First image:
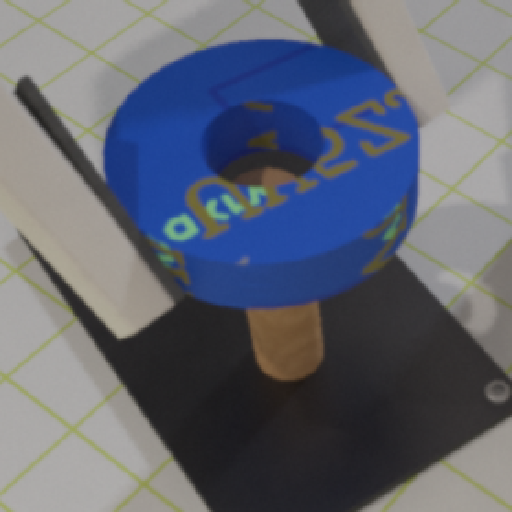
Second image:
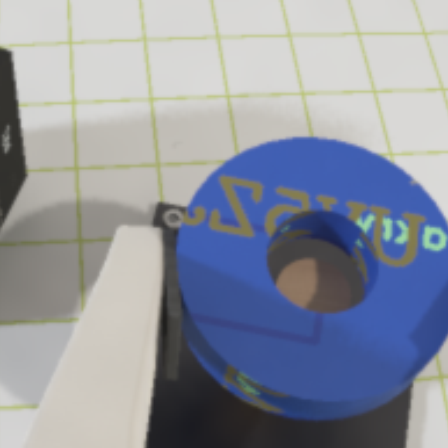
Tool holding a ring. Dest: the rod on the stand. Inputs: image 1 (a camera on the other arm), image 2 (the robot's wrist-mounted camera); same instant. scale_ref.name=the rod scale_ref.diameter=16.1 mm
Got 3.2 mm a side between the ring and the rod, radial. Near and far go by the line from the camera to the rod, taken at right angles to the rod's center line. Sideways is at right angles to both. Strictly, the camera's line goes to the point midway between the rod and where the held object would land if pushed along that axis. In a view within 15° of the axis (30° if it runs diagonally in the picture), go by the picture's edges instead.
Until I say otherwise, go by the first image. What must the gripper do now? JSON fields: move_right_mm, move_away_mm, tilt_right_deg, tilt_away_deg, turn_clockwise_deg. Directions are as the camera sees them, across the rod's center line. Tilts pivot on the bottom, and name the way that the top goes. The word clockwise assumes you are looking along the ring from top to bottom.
{"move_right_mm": -1.1, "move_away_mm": 0.2, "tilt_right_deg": 0, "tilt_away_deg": 0, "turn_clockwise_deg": 0}
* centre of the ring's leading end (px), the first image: [270, 192]
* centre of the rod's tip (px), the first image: [265, 198]
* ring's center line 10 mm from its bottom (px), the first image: [264, 151]
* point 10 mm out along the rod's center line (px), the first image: [259, 158]
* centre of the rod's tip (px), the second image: [313, 293]
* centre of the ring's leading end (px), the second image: [311, 286]
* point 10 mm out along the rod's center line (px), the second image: [323, 272]
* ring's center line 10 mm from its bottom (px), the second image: [321, 265]
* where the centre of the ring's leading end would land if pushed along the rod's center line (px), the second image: [309, 289]
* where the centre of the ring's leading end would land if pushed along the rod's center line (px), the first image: [271, 198]
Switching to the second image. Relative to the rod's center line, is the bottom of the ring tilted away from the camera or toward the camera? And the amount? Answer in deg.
0 deg
